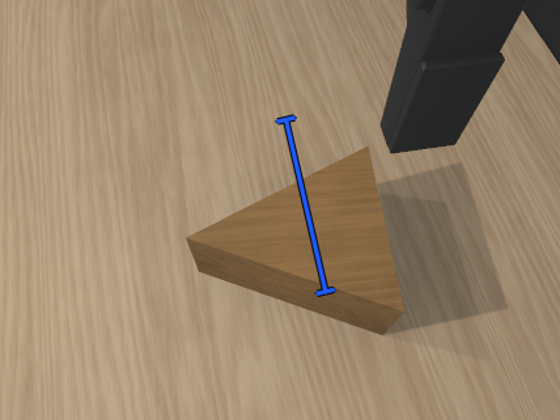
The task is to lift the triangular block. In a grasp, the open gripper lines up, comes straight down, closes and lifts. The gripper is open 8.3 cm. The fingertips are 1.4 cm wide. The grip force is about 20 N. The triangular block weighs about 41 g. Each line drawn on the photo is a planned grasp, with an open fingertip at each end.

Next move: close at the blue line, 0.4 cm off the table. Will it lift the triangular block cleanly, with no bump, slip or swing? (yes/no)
no
